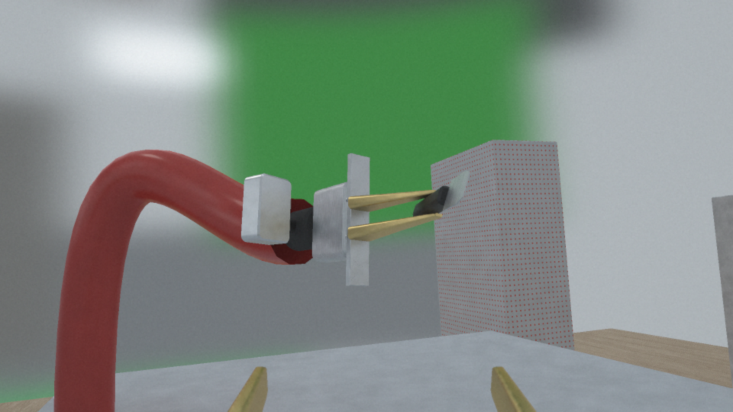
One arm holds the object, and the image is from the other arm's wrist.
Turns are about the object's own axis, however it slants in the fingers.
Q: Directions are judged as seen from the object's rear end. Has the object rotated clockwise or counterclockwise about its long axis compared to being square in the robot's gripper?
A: counterclockwise
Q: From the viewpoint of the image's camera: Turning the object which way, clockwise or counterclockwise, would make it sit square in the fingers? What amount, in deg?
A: counterclockwise, 18 deg
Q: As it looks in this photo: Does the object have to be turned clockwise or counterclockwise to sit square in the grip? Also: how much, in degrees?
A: counterclockwise, 18 deg
